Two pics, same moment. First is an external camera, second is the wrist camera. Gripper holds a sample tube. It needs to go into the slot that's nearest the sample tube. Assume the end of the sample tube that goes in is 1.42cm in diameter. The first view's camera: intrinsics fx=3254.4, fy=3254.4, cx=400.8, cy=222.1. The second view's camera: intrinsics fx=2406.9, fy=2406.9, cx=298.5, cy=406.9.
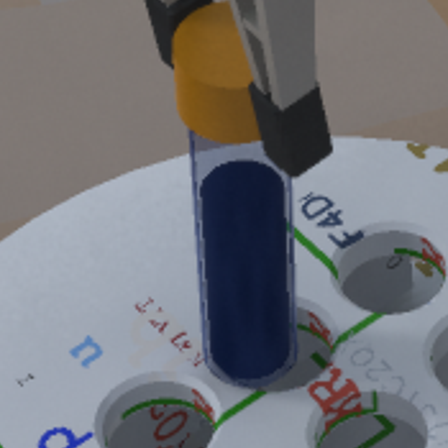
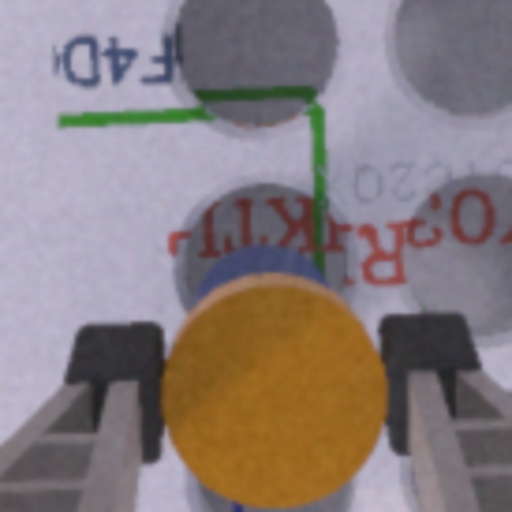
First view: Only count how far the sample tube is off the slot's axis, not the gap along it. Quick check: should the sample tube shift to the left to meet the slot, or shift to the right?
It should shift to the right.
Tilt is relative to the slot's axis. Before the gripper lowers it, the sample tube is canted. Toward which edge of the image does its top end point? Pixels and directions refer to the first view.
Right
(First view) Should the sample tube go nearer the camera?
No
